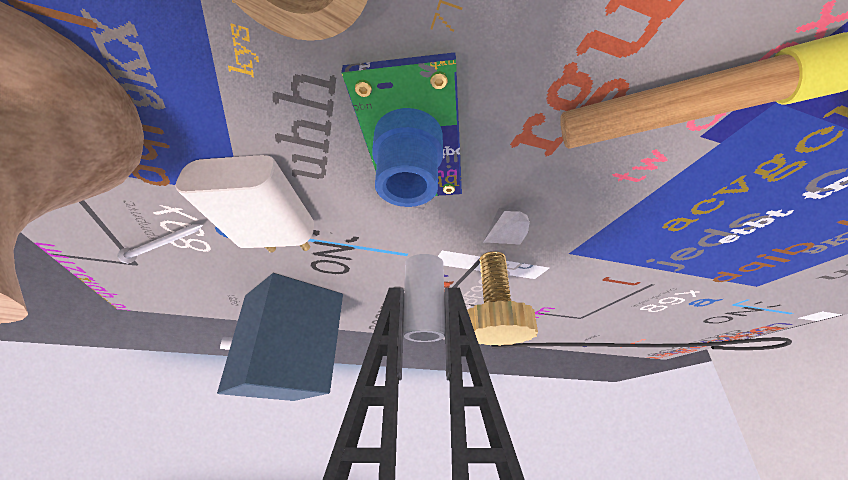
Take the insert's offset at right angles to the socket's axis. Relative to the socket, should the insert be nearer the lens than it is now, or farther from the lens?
Nearer

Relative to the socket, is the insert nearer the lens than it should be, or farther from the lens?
Farther

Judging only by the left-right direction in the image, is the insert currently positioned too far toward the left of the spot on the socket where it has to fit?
No
